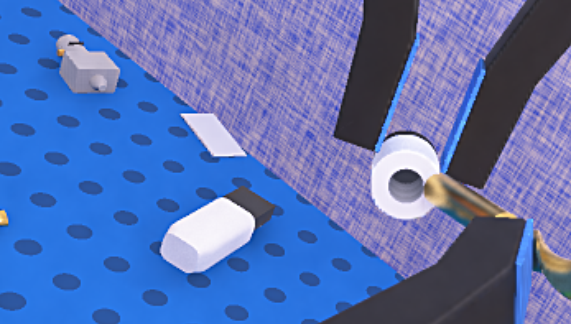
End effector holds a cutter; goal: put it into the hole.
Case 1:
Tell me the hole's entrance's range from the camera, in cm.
18.7 cm

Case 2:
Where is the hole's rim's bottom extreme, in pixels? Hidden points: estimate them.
(406, 203)

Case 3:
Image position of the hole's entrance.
(406, 186)

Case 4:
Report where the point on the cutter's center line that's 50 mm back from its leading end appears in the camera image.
(558, 266)

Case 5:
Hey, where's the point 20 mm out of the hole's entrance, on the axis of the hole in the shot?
(406, 212)

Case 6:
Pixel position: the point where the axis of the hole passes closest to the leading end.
(406, 187)

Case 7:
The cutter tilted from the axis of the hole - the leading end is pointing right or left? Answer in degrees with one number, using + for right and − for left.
-19

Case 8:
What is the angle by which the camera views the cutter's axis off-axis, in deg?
26°

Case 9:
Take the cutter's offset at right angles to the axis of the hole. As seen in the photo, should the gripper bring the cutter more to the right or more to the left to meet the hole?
It should bring it more to the left.

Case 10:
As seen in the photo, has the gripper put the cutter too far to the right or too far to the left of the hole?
It has put it too far to the right.

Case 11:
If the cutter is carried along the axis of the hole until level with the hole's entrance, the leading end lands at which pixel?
(437, 187)

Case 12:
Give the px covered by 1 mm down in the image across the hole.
4.9

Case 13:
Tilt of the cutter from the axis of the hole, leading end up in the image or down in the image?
Up

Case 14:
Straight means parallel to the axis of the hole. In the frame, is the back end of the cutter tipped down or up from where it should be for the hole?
down

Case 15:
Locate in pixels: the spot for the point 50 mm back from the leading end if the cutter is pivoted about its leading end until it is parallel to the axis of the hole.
(449, 266)

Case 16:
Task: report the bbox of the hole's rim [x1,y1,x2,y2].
[388, 168, 424, 203]
